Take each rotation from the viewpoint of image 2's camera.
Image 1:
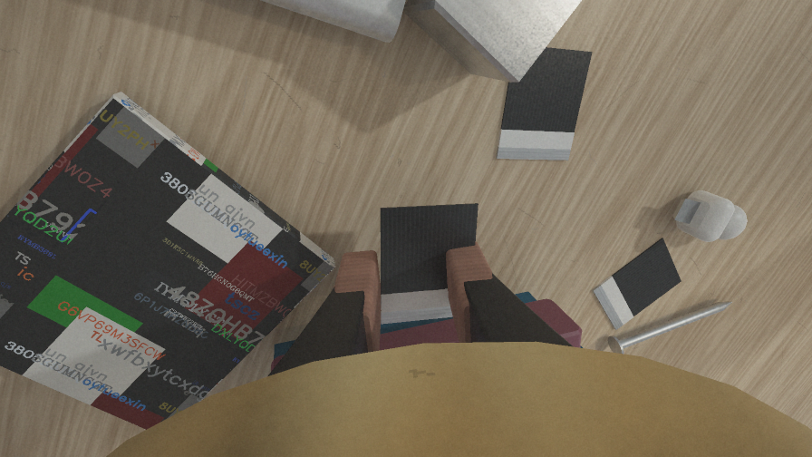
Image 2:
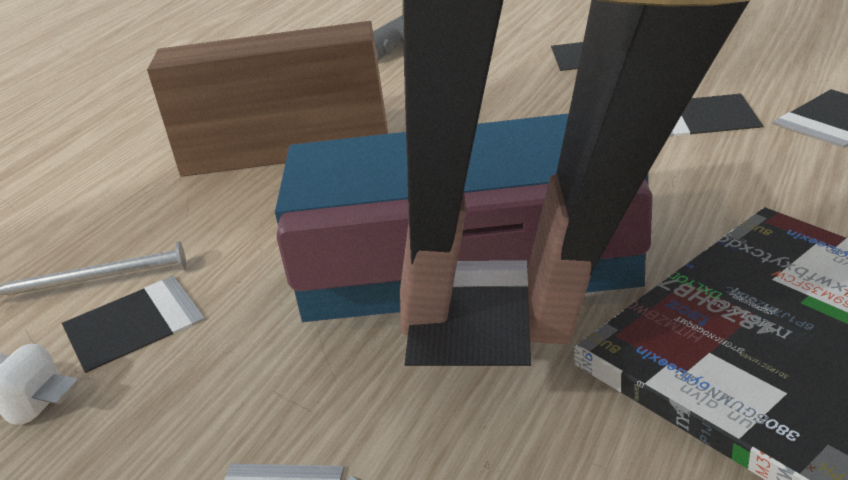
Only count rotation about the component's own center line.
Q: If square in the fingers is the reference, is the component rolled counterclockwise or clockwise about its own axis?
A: Counterclockwise
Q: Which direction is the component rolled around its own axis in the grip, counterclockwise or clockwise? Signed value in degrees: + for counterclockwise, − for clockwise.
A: 10
